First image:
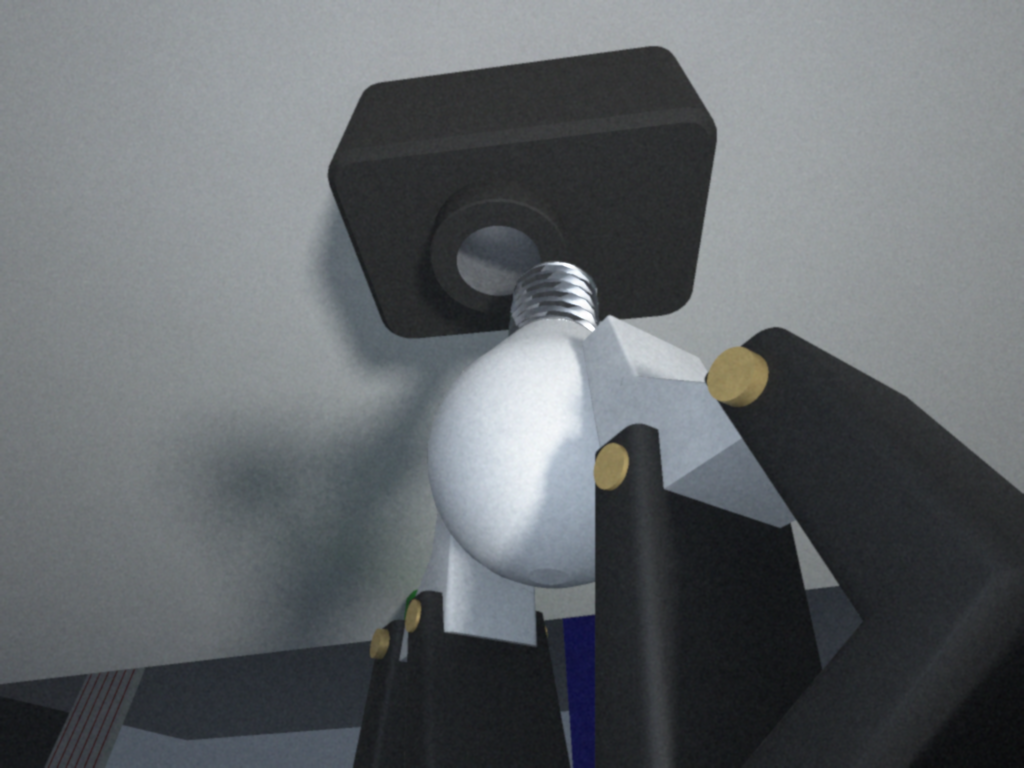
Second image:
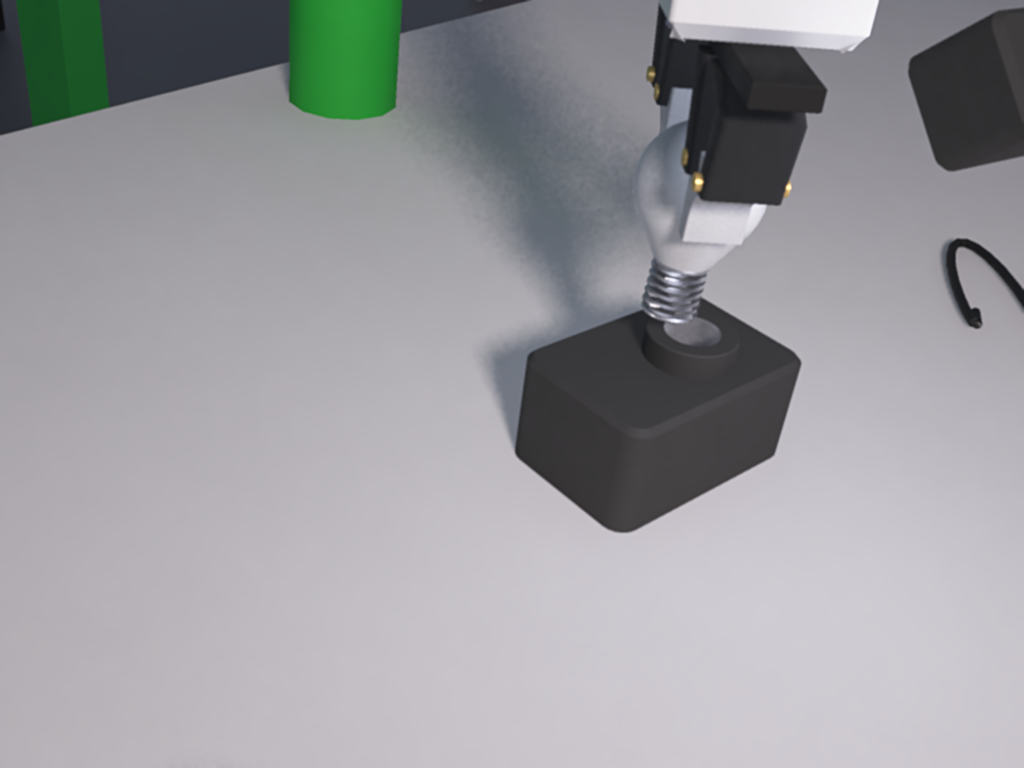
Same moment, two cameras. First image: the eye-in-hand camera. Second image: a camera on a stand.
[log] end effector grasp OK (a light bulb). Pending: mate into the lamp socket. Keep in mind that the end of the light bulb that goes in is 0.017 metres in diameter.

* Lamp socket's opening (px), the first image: (498, 262)
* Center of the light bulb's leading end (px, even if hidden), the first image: (554, 293)
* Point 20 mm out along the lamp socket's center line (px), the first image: (497, 327)
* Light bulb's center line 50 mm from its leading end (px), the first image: (549, 525)
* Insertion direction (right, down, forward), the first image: [0.00, -0.74, 0.67]
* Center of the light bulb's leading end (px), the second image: (668, 311)
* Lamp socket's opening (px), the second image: (692, 330)
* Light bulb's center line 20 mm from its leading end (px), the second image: (684, 249)
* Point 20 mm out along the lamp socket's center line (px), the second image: (706, 272)
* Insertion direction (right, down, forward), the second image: [-0.11, 0.82, 0.56]
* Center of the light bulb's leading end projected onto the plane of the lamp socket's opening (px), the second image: (662, 337)
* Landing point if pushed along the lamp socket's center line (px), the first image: (552, 266)

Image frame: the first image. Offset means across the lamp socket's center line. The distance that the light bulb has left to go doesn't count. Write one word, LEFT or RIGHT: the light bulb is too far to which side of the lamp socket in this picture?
RIGHT

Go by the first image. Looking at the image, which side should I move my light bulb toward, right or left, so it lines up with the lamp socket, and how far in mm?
Left, 11.2 mm

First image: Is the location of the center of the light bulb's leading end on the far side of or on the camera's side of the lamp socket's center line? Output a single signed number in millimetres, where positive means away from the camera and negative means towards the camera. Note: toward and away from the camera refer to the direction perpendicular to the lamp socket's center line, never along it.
1.6

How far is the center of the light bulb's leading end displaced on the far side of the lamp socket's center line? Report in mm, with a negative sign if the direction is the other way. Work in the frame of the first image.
1.6
